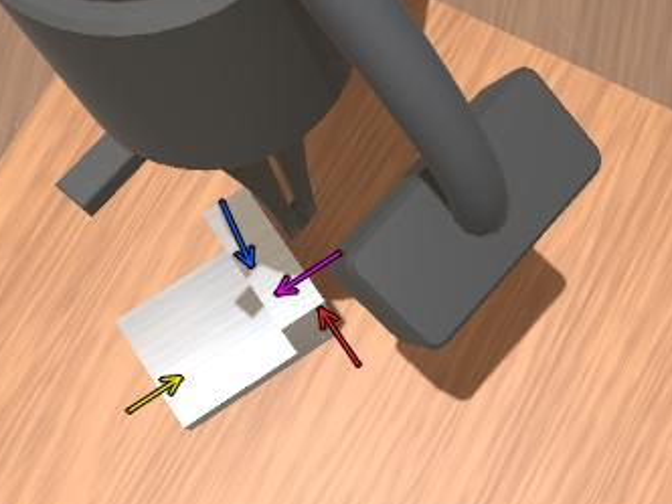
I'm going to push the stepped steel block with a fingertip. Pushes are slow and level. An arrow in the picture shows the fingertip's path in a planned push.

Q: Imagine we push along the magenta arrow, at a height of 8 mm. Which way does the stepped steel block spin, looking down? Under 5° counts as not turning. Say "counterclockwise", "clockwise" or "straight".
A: straight
